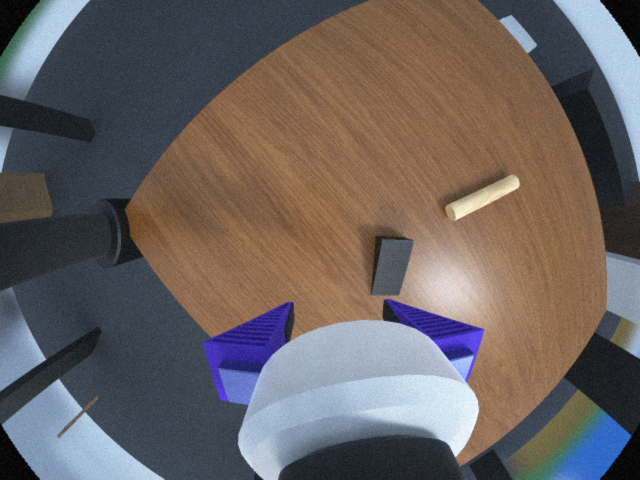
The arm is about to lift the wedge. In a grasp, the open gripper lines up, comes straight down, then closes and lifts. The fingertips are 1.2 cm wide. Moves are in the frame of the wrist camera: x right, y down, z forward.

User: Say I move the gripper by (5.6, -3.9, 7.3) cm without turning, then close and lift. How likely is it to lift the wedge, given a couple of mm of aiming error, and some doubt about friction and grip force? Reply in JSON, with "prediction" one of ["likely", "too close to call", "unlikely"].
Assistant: {"prediction": "likely"}

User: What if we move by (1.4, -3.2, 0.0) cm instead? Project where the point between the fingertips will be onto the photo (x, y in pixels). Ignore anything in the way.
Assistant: (363, 258)

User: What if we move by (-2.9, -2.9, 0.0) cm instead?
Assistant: (289, 262)

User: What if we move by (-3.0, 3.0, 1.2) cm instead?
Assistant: (293, 346)

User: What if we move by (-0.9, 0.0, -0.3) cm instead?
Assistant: (323, 312)

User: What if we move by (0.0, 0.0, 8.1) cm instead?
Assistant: (332, 284)

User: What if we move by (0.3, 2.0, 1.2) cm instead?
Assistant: (341, 333)

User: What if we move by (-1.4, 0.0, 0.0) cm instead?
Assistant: (316, 310)

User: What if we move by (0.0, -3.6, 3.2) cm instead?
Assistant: (335, 249)
